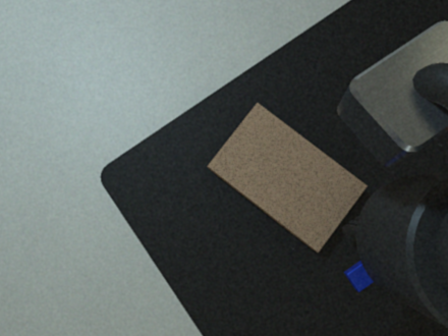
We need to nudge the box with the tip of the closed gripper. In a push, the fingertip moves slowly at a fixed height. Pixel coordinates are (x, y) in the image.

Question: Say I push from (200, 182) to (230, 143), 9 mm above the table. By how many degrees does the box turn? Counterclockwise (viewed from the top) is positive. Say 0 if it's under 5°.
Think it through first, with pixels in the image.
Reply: In the image, it goes mostly up.
The center of mass is at (284, 176).
The push's line passes left of the center of mass.
Pushing up, left of the center of mass, turns it clockwise.
Answer: -24
